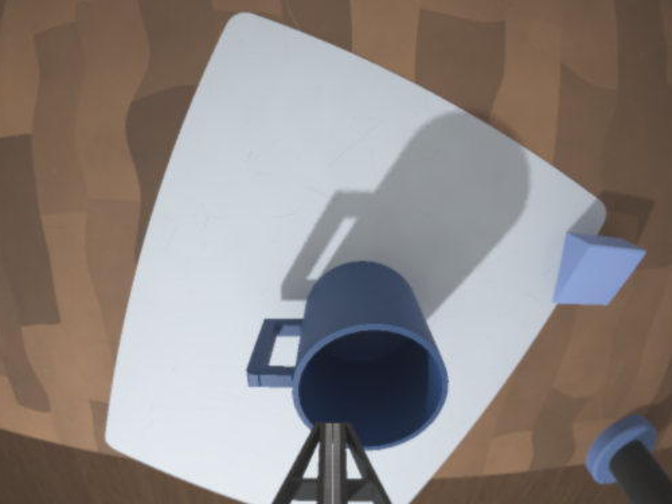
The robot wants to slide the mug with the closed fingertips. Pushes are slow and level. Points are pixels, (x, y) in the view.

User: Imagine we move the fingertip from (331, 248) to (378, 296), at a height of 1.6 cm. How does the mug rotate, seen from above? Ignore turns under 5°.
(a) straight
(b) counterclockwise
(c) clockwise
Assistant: c
